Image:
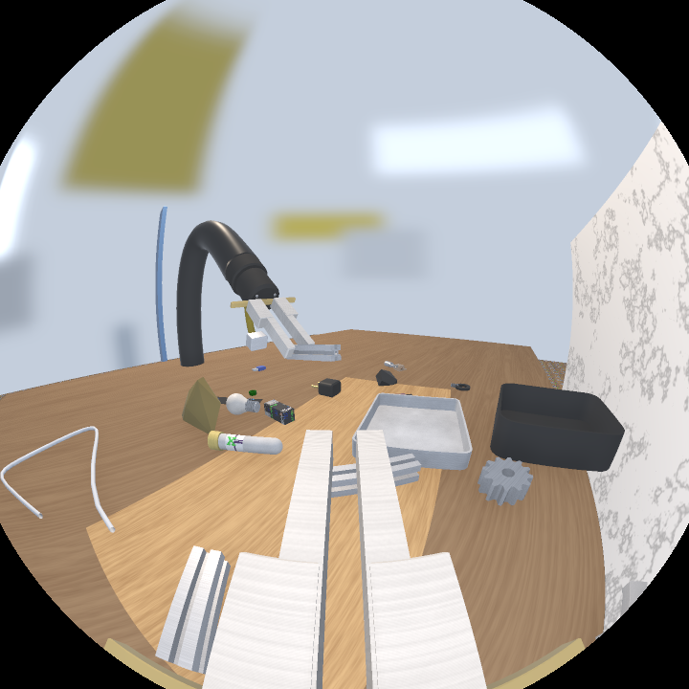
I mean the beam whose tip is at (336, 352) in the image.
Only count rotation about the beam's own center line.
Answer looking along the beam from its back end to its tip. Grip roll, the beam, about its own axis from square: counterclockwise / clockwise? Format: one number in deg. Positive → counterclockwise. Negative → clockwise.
8

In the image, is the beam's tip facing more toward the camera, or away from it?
Toward
